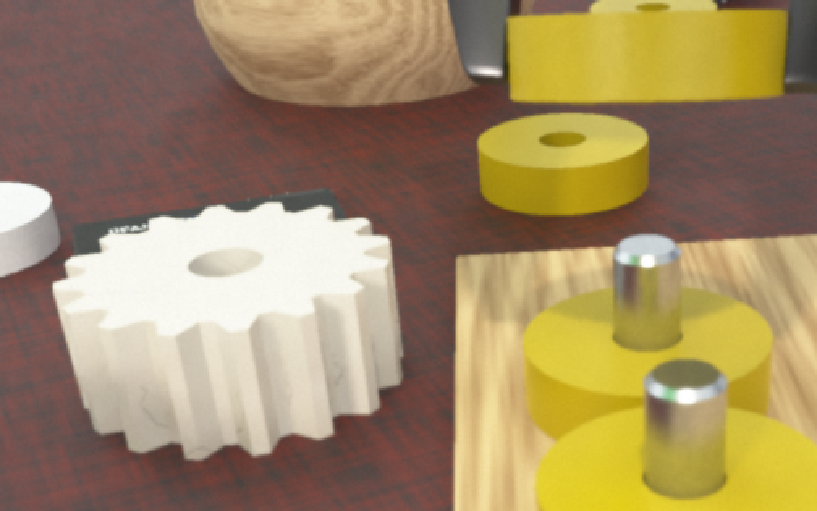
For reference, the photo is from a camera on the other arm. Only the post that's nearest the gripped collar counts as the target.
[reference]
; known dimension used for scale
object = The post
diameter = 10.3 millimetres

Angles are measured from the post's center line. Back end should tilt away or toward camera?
toward

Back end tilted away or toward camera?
away

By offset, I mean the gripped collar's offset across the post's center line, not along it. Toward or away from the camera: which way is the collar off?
Away from the camera

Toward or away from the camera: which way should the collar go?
Toward the camera

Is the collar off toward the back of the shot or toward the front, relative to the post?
Toward the back
